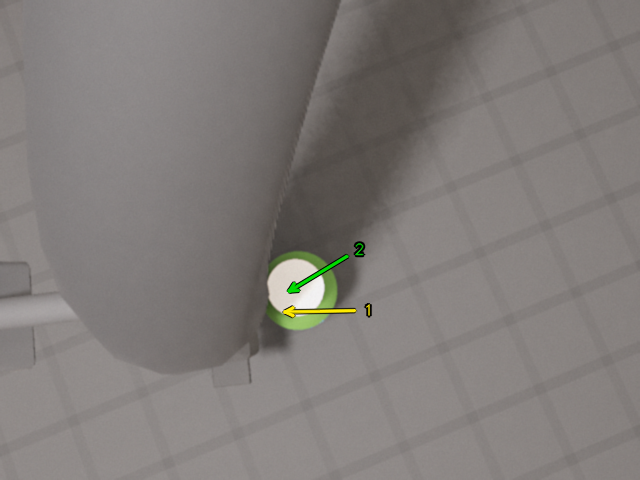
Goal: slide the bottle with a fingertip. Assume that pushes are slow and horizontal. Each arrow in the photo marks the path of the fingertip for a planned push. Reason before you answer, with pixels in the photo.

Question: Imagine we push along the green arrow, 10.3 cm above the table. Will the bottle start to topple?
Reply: Center of mass: (299, 292)
Path: (347, 256) to (289, 291)
The push is 10.3 cm up, and the edge of the base is 2.1 cm past the center of mass.
Tipping takes table friction over about 0.2, and most tables have more.
Answer: Yes
